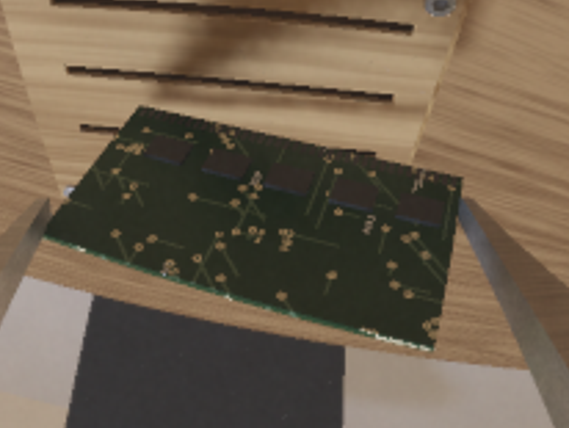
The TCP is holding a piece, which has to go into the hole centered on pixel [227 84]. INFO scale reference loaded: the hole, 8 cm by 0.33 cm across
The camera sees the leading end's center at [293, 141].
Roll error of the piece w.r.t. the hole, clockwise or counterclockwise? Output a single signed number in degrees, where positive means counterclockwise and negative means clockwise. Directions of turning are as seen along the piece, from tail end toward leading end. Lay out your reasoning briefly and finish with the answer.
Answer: Across its leading end, its midline runs from [146, 108] to [455, 177]
Matched to the hole, that would run from [145, 98] to [451, 188]
So it's rolled about 5° counterclockwise
=> 5
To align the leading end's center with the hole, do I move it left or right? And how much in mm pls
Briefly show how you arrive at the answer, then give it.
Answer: Leading end at [293, 141], hole at [227, 84]
Gap along the axis ≈ 13.1 mm
Pushed straight in, it lands at [295, 99]
Its miss has a component of 69.9 px right
Scale that way ≈ 4.18 px/mm
Offset = 69.9 / 4.18 = 16.7 mm
=> 16.7 mm left
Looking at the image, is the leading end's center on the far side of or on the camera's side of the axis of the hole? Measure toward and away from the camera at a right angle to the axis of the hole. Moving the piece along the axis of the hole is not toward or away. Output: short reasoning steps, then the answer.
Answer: Leading end at [293, 141], hole at [227, 84]
Gap along the axis ≈ 13.1 mm
Pushed straight in, it lands at [295, 99]
Its miss has a component of 8.2 px away from the camera
Scale that way ≈ 2.87 px/mm
Offset = 8.2 / 2.87 = 2.9 mm
=> far side
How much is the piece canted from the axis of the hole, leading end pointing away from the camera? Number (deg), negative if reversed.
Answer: 9
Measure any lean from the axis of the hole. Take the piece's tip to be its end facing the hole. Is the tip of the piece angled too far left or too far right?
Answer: Too far right
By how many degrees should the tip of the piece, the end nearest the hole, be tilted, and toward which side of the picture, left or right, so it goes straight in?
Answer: 15° to the left
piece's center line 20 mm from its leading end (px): [265, 201]
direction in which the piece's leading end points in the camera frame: [0.33, -0.60, 0.73]
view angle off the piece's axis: 43°
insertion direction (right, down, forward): [0.08, -0.76, 0.64]
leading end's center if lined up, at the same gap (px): [220, 125]
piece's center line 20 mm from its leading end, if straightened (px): [289, 215]
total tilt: 18°
